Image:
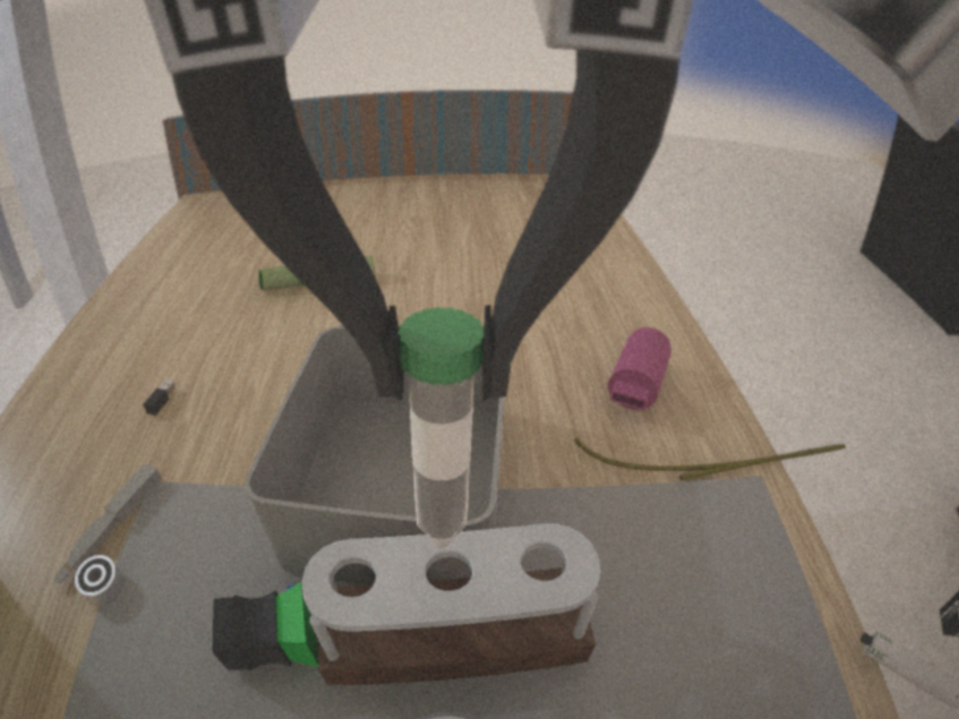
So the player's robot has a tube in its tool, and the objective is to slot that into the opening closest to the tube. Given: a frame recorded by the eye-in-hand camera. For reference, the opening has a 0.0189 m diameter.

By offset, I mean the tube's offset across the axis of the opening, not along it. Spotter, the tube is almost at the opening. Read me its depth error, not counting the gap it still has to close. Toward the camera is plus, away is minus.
+4 mm
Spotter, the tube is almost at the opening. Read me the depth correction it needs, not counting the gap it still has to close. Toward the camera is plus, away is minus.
-4 mm
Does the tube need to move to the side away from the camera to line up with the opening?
Yes
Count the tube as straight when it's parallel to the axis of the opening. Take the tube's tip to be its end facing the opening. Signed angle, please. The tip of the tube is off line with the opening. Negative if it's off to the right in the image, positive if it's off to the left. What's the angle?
2°
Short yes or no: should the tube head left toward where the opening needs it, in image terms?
No
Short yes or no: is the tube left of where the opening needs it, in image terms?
Yes
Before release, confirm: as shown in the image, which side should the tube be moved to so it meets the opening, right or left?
Right
